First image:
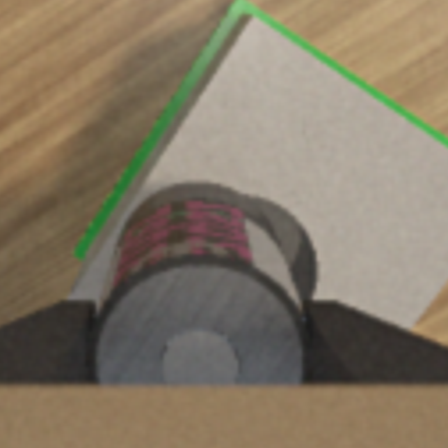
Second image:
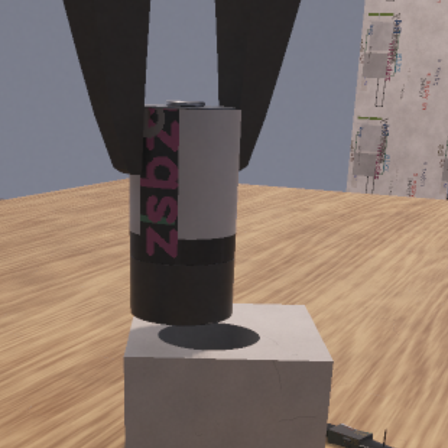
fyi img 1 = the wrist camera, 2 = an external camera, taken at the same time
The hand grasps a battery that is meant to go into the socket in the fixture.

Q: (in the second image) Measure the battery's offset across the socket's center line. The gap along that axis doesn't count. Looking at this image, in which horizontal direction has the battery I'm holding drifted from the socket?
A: To the left.

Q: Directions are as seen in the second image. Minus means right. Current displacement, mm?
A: 9.1 mm
